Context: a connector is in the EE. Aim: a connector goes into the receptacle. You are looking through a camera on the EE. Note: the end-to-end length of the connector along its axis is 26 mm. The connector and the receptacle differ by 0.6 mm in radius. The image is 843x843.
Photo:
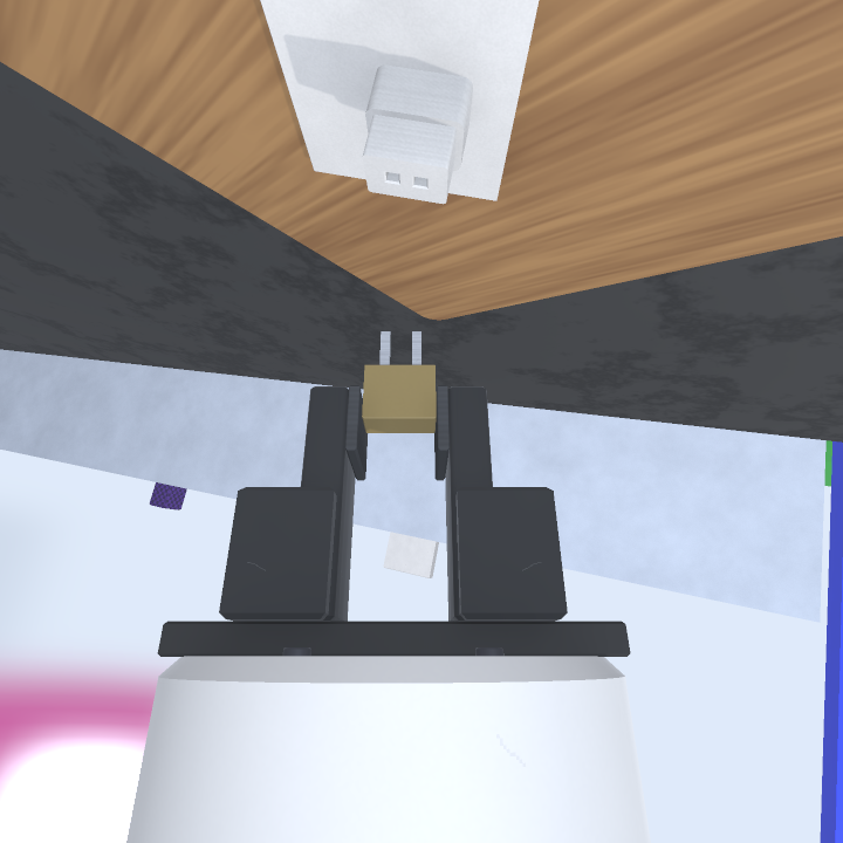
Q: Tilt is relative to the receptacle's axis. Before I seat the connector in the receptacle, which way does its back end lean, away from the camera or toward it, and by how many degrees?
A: Toward the camera, by 15 degrees.
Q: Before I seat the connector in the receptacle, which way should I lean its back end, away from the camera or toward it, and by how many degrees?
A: Away from the camera, by 15 degrees.
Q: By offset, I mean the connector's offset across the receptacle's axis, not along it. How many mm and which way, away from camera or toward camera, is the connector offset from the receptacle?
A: 2.6 mm toward the camera.
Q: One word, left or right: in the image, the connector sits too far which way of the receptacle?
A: right
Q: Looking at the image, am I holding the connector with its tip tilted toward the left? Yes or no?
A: Yes
